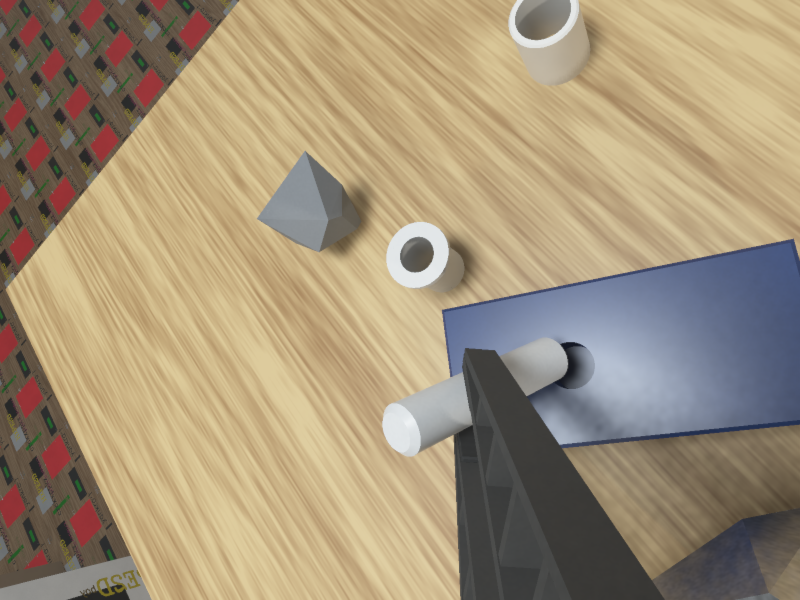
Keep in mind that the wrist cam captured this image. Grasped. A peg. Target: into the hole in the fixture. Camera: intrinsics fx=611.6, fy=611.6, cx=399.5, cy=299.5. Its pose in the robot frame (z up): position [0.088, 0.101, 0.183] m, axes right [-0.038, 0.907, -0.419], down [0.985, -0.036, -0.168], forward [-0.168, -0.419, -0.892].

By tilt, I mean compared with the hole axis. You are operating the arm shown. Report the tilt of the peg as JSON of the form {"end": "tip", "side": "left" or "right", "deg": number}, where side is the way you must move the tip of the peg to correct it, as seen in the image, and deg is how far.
{"end": "tip", "side": "left", "deg": 25.6}
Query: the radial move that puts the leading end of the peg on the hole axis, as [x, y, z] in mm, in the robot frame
[1.7, 3.8, 0.0]
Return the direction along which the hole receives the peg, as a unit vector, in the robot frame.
[0.00, 0.00, -1.00]
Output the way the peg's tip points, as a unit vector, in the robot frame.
[-0.36, 0.42, -0.84]
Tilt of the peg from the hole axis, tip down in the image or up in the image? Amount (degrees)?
19.7° up
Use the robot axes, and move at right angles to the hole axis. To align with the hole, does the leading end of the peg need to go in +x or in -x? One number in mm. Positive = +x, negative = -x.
2
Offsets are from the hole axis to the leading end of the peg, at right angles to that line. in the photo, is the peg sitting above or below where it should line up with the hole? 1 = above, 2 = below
1
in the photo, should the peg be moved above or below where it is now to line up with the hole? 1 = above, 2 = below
2
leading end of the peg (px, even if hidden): (552, 357)
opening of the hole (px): (570, 365)
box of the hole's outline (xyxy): [546, 341, 594, 389]
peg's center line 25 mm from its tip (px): (486, 388)
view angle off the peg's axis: 39.9°
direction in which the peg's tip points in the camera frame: [0.74, -0.22, 0.63]
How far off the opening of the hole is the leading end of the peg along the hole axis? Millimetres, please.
Can't tell exactly from nearly end-on: about 0 to 15 mm. A side view would settle it.
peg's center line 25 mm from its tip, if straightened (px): (528, 347)
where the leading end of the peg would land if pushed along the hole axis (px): (555, 358)
